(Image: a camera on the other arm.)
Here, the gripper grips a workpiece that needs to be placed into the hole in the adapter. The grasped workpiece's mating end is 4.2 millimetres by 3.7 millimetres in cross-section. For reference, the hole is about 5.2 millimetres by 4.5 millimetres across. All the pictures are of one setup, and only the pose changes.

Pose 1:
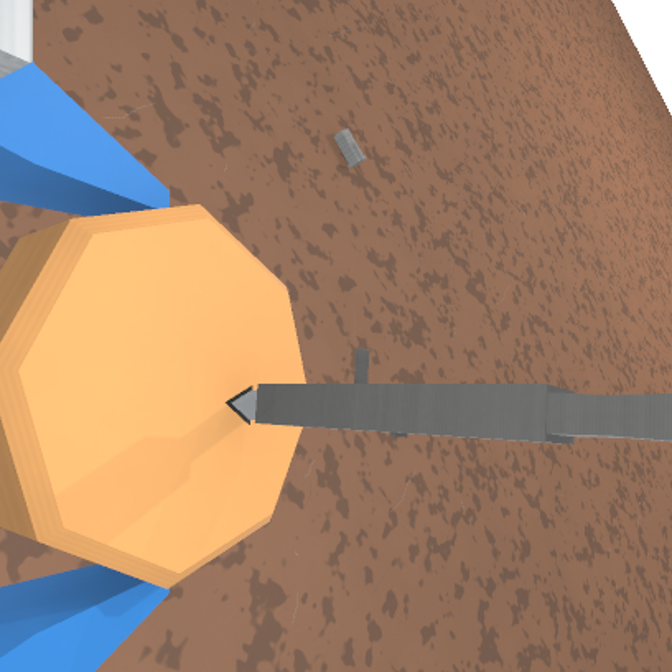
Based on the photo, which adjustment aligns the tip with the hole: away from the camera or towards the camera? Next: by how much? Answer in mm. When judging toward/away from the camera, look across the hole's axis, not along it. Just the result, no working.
0.0 mm

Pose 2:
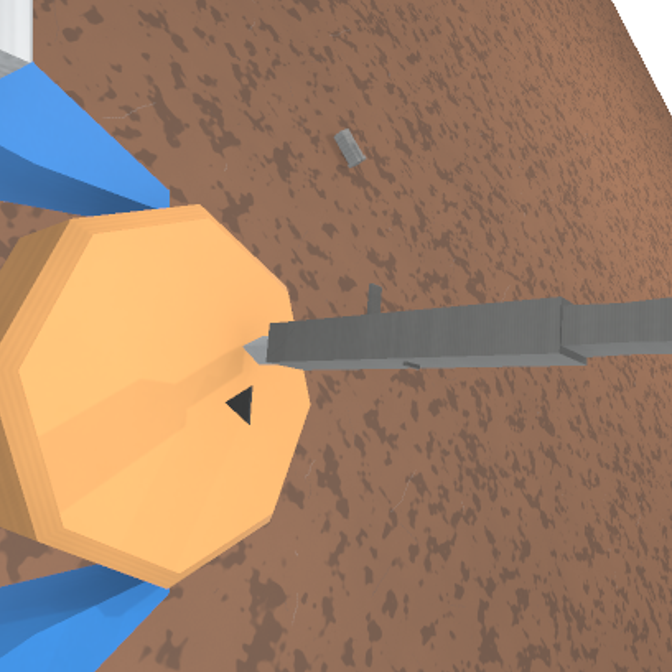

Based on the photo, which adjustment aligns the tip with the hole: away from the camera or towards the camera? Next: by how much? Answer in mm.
towards, 1.3 mm

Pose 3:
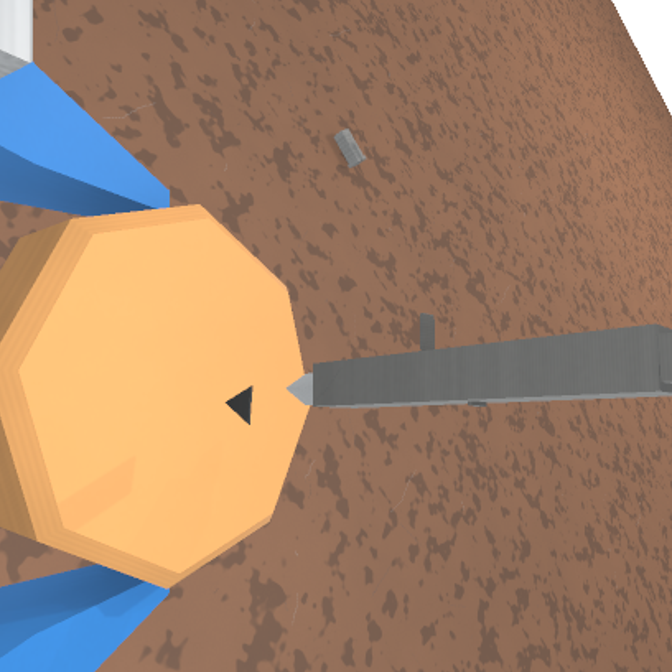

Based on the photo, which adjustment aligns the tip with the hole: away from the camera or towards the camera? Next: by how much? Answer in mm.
towards, 0.6 mm

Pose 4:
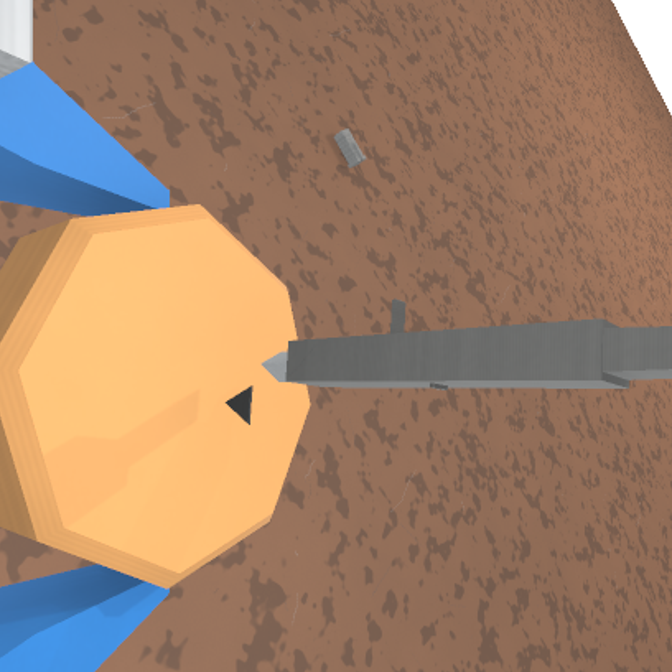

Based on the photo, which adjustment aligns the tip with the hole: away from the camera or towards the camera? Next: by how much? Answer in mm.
towards, 0.9 mm
